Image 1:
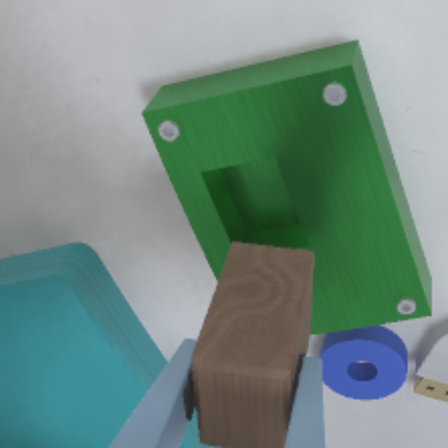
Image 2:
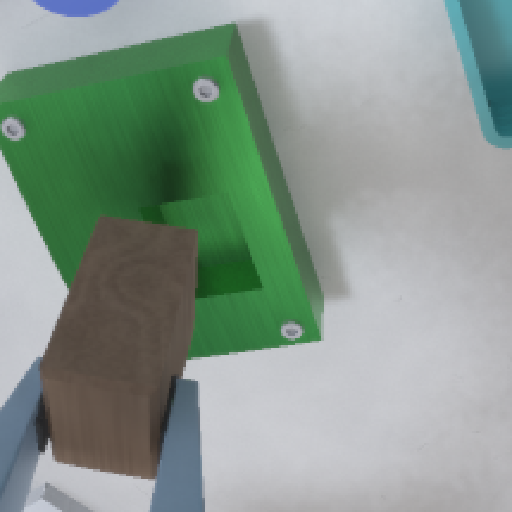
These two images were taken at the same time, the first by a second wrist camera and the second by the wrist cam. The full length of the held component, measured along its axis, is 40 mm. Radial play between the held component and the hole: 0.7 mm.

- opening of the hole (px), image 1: (255, 210)
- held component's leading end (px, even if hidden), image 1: (273, 287)
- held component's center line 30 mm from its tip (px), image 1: (250, 378)
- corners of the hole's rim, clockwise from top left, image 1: (200, 172), (274, 157), (309, 245), (237, 257)
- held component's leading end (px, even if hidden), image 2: (149, 268)
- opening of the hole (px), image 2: (201, 249)
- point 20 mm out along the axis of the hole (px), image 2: (187, 313)
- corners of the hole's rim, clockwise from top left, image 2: (137, 208), (227, 192), (263, 288), (178, 301)
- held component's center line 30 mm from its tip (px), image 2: (114, 386)
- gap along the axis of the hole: 18 mm
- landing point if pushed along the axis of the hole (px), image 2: (165, 213)
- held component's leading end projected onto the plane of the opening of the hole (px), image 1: (285, 241)
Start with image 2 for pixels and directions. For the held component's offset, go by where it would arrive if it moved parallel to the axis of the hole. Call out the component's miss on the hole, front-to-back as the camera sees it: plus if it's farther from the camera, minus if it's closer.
-7 mm
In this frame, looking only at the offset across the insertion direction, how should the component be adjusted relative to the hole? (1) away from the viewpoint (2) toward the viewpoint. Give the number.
1
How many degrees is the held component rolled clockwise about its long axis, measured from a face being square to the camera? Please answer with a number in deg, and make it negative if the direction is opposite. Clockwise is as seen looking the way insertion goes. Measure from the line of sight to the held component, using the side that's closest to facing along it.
-12
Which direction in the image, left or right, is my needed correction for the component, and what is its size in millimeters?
Right, 9 mm
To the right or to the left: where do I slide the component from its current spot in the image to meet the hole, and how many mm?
To the right, 9 mm
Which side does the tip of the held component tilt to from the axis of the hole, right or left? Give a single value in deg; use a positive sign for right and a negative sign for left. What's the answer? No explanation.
1
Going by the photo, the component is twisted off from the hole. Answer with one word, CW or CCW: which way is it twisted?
CW
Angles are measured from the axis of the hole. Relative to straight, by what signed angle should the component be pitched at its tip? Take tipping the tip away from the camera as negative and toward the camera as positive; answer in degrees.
-2°
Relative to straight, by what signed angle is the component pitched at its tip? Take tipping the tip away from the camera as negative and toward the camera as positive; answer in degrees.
+2°
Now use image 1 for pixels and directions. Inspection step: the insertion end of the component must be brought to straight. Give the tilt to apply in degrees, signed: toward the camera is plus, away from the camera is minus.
2°
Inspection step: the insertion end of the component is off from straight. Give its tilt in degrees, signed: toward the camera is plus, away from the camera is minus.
-2°
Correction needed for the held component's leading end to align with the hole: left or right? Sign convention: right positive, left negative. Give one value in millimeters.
-9
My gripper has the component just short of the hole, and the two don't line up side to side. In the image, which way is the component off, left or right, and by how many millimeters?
Right, 9 mm
